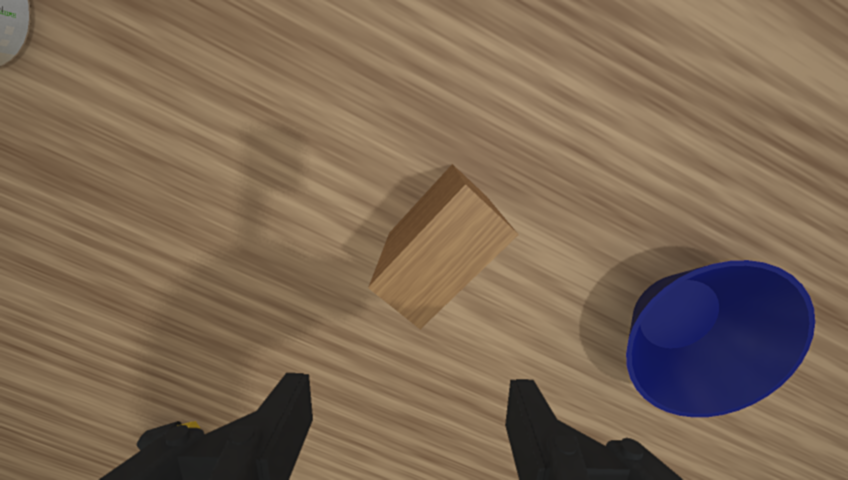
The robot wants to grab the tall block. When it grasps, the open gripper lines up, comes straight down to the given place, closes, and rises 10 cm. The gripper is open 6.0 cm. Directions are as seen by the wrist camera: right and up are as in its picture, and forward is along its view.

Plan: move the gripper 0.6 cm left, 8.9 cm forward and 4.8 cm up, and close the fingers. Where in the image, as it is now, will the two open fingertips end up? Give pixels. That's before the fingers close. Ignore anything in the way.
(351, 240) and (458, 243)

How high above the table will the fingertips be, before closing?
5.1 cm

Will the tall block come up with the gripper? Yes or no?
No

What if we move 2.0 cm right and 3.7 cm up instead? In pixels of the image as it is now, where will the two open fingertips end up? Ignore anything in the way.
(376, 275) and (572, 280)

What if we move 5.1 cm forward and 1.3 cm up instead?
(347, 317) and (480, 320)

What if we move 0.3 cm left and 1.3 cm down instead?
(303, 439) and (498, 444)

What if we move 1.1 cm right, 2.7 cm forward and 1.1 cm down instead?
(362, 395) and (519, 400)
